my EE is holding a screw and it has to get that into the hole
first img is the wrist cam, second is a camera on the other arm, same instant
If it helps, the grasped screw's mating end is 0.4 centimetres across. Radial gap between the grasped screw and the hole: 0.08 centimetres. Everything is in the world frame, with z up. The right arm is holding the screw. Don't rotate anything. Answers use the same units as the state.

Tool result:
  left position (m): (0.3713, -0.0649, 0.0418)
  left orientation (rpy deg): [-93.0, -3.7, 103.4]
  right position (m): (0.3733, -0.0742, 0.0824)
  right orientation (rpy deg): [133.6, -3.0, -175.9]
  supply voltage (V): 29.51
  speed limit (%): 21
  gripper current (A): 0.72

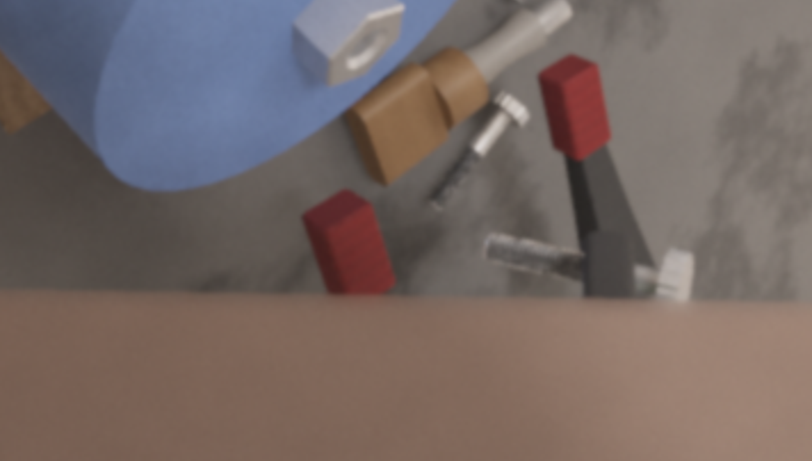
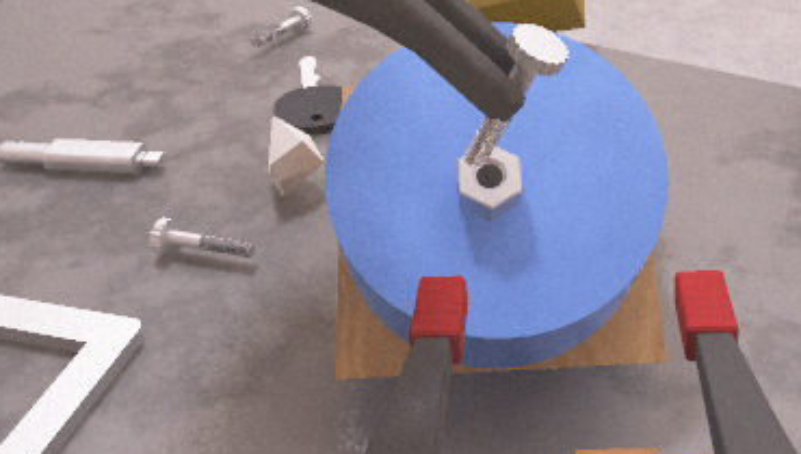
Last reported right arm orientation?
[133.6, -3.0, -175.9]
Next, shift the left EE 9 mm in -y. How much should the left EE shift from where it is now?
(0.0000, -0.0090, 0.0000)
